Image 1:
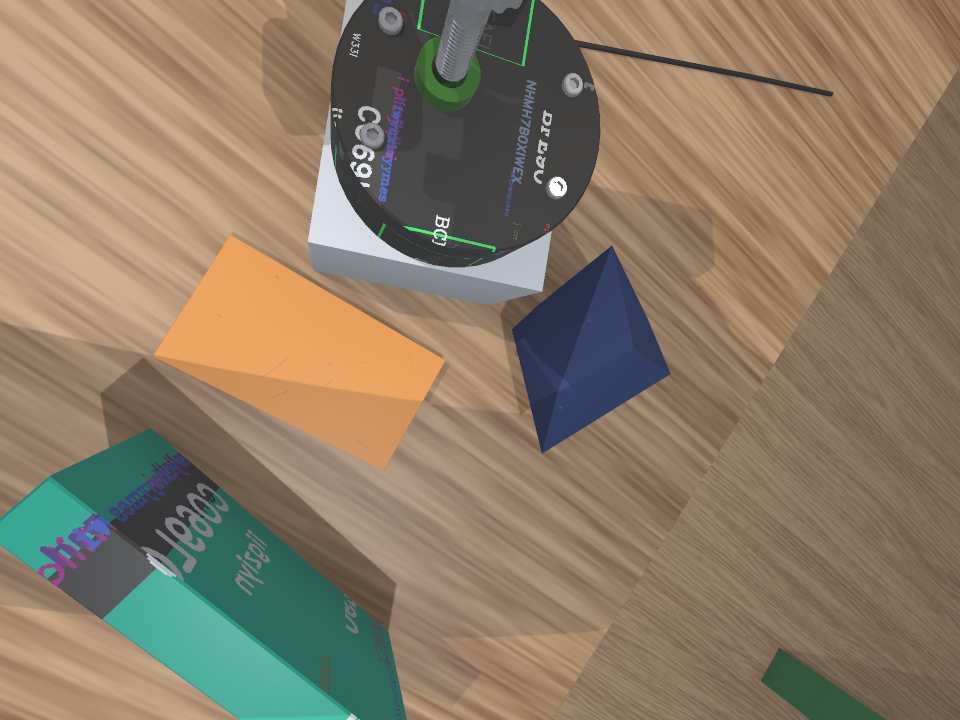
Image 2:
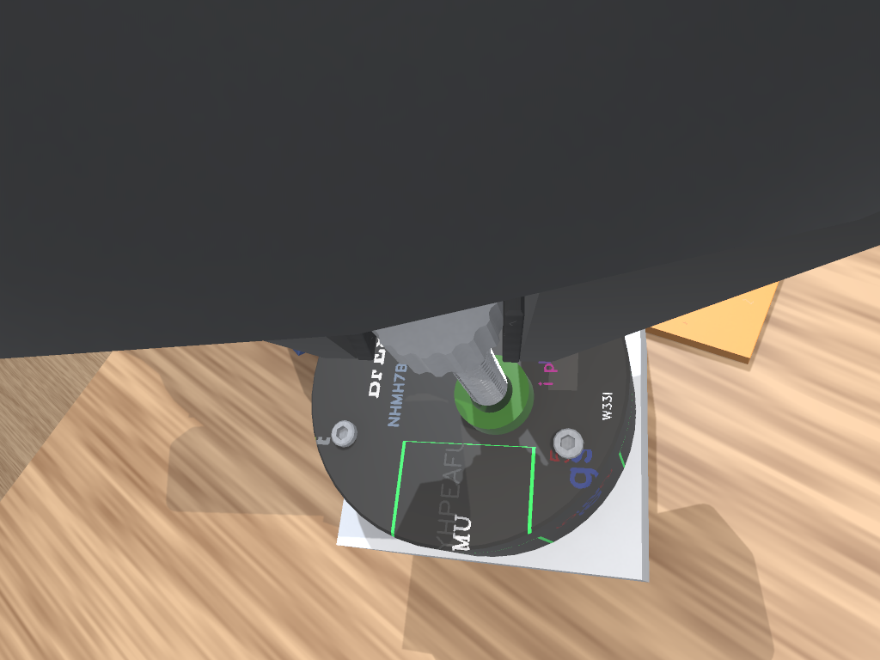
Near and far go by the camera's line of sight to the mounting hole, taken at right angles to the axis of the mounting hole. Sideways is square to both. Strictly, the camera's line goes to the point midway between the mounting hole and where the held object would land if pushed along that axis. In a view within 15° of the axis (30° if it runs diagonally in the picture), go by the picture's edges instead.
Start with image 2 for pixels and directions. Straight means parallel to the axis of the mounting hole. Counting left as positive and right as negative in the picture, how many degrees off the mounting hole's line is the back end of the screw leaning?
-4°

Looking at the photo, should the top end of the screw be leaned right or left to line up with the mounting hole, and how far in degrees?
Left, 4°
